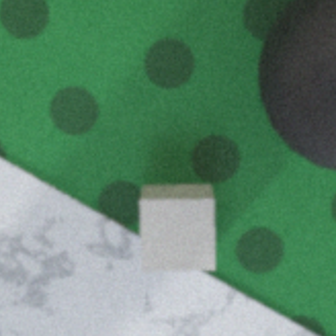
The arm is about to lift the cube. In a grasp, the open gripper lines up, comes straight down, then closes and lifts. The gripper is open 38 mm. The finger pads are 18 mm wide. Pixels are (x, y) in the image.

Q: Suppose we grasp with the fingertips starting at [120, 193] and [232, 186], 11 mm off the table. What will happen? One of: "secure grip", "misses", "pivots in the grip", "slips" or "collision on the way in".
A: secure grip
